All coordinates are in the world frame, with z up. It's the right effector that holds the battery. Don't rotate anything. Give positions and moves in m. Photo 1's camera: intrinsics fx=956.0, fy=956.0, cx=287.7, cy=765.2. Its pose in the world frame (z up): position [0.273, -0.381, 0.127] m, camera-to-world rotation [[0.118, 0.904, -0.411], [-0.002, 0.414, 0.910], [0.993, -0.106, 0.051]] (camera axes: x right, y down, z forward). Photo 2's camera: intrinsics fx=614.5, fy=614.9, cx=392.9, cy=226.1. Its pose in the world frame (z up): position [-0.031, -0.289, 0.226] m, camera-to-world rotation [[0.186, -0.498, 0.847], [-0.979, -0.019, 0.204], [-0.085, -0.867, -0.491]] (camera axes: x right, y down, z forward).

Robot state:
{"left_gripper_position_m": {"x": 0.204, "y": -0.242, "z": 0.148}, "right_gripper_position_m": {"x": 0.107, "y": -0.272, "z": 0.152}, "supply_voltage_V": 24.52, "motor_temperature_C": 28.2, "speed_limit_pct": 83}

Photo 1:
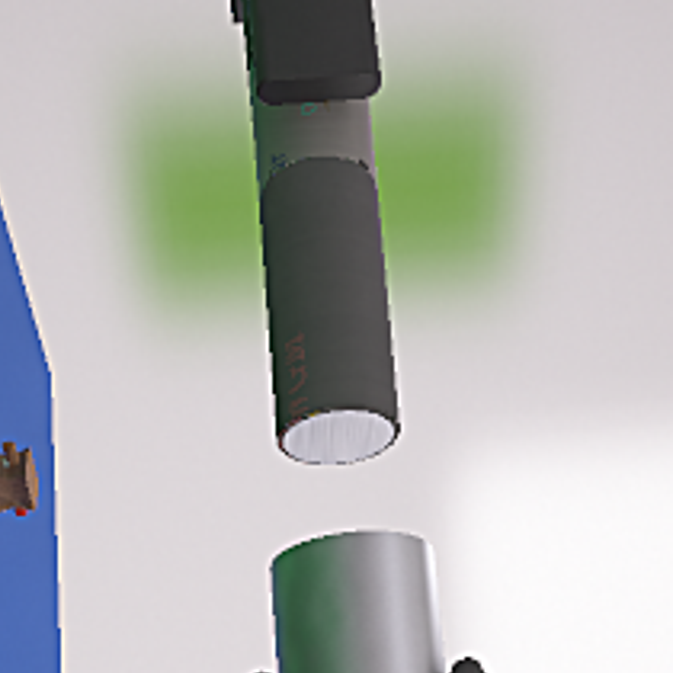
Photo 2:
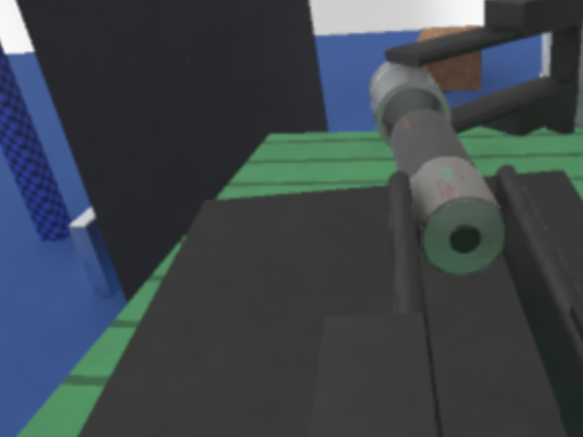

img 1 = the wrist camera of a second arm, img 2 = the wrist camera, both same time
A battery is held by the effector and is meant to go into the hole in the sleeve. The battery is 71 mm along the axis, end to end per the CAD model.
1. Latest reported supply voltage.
24.52 V
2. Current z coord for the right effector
0.152 m
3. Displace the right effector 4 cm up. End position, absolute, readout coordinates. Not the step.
{"x": 0.107, "y": -0.272, "z": 0.192}
